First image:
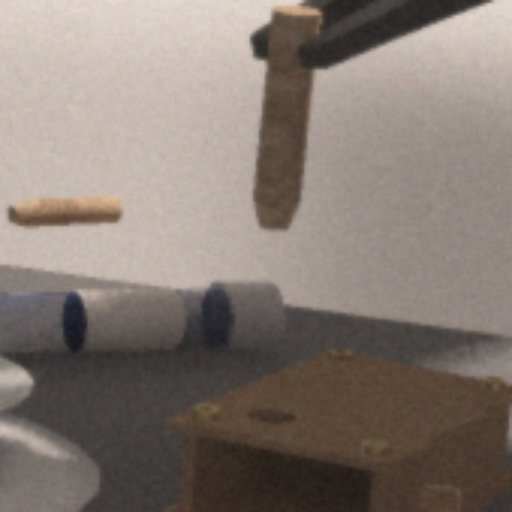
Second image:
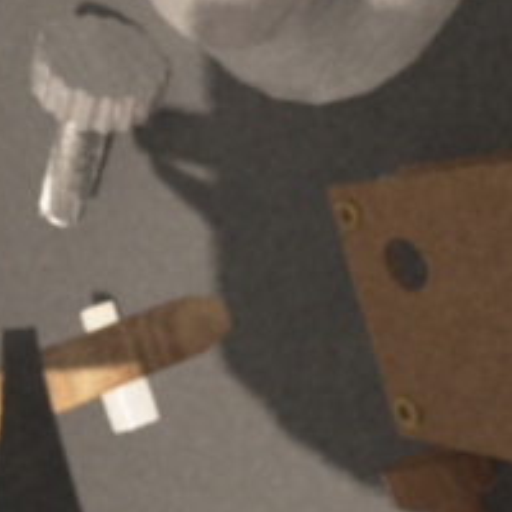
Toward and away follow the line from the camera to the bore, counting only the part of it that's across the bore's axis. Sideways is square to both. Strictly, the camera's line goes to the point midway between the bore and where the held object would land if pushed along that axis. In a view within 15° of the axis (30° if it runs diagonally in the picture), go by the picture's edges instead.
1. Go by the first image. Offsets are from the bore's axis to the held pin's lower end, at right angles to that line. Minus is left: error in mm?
-3 mm

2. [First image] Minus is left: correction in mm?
3 mm

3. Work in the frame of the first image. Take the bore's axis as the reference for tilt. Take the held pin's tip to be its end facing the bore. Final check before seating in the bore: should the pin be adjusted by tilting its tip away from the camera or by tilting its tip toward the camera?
It should be adjusted by tilting its tip 6° toward the camera.

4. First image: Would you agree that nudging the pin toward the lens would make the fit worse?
Yes
